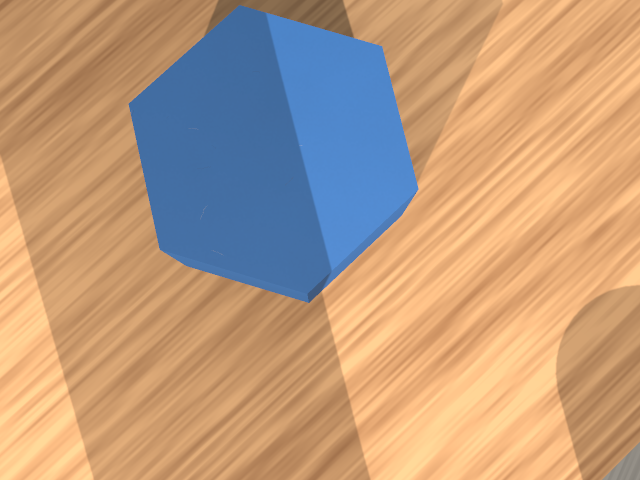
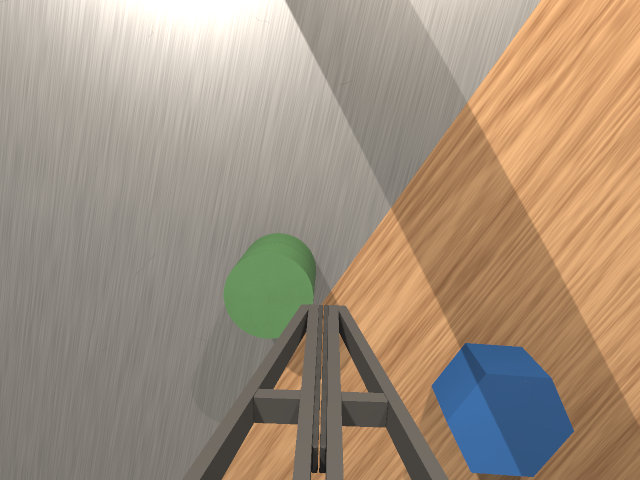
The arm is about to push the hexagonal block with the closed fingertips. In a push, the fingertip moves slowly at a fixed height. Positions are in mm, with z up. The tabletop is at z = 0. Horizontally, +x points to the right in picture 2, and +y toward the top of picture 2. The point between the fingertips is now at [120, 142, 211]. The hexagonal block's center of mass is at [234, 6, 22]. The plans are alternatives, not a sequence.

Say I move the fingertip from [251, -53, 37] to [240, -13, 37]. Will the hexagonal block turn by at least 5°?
No.

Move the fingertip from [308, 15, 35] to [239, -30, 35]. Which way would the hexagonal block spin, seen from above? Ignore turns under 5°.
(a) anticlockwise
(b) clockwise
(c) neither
b

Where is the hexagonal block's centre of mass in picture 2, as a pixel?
[497, 406]

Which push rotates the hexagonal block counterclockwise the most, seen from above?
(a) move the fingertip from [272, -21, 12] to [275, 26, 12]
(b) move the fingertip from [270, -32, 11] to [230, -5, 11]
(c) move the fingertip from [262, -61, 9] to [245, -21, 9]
(a)

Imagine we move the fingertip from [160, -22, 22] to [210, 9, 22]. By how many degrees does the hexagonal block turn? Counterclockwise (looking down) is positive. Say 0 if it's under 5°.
-10

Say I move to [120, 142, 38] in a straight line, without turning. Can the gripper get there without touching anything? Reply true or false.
true

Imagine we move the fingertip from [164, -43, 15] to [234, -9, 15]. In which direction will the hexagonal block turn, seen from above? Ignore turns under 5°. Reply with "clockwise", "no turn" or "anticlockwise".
anticlockwise

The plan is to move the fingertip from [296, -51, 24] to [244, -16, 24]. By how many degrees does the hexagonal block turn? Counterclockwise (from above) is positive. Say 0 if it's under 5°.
-16

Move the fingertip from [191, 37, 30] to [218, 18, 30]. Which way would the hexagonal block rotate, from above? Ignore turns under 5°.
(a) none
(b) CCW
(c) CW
a

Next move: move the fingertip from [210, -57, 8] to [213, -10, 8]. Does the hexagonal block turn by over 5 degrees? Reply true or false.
true

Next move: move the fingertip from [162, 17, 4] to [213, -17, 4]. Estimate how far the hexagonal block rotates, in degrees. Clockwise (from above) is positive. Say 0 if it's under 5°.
-21

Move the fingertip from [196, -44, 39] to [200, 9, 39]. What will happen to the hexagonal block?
It slides, and turns clockwise by about 15° (seen from above).

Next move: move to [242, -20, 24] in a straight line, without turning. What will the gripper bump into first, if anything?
The hexagonal block

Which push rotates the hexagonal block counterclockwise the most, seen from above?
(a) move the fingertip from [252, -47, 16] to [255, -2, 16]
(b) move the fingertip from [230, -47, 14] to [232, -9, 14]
(a)
